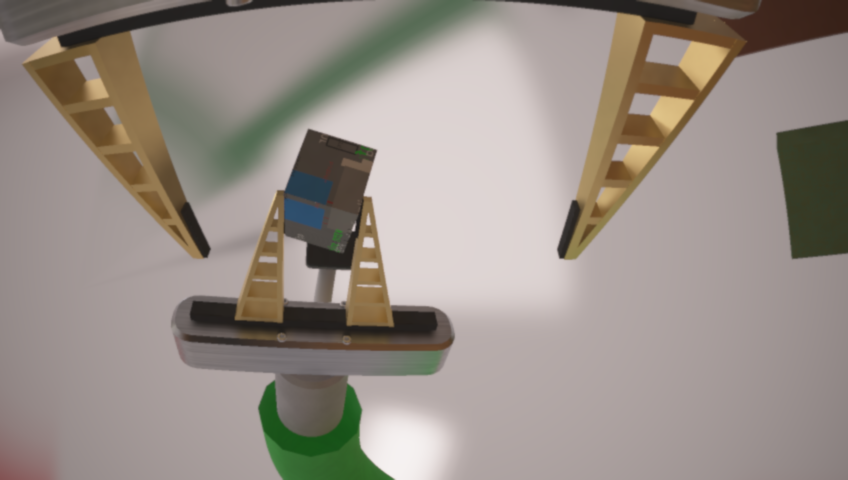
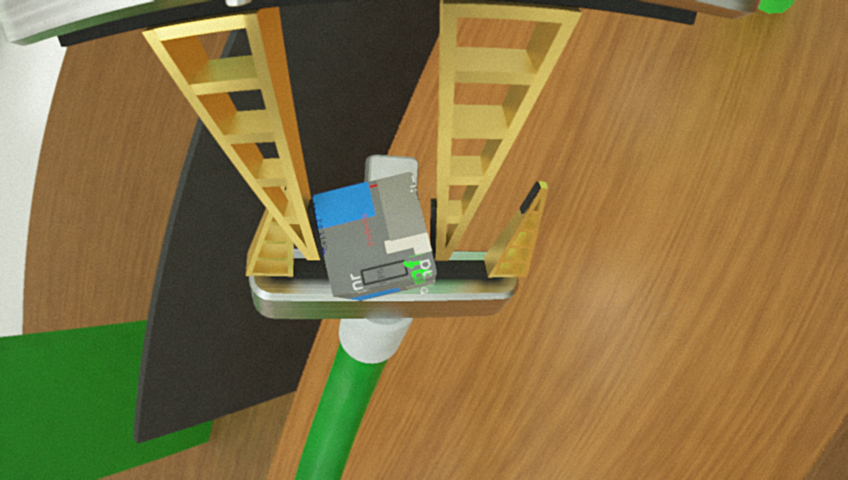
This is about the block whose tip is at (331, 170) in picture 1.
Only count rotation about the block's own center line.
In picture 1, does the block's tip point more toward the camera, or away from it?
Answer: toward

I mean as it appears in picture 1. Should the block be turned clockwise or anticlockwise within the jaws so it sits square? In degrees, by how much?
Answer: anticlockwise, 14°
